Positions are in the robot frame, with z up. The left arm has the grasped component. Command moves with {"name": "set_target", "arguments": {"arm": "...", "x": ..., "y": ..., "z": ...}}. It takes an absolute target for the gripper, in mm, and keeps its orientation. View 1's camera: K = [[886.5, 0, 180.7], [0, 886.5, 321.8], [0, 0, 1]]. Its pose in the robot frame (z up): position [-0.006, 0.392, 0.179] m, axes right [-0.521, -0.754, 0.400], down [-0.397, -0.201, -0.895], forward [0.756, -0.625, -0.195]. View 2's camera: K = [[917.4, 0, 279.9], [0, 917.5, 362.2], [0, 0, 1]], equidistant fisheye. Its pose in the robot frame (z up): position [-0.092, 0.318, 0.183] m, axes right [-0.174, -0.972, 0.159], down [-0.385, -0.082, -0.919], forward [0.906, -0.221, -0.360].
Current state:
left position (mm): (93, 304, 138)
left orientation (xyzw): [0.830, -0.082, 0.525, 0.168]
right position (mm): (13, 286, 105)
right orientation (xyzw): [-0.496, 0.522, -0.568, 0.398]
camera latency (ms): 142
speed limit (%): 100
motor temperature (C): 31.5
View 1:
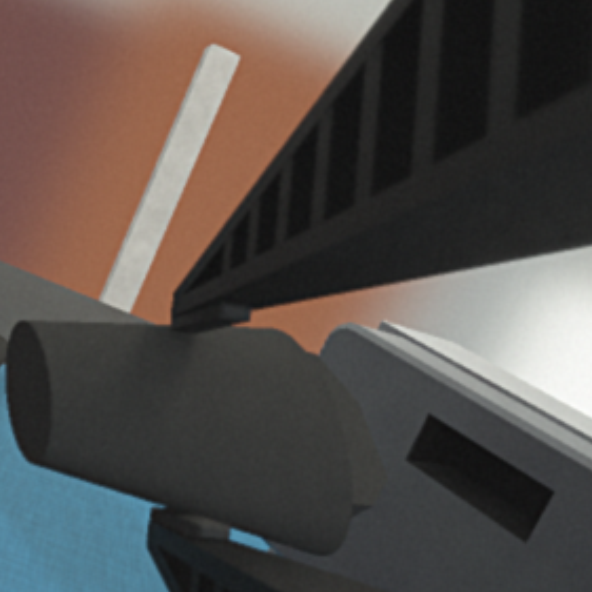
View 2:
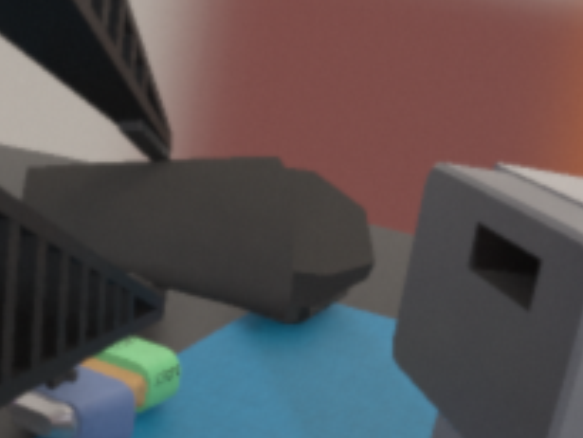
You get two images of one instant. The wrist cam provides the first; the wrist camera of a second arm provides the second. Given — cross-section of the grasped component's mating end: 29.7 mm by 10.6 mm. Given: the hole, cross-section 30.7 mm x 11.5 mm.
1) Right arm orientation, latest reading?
[-0.496, 0.522, -0.568, 0.398]
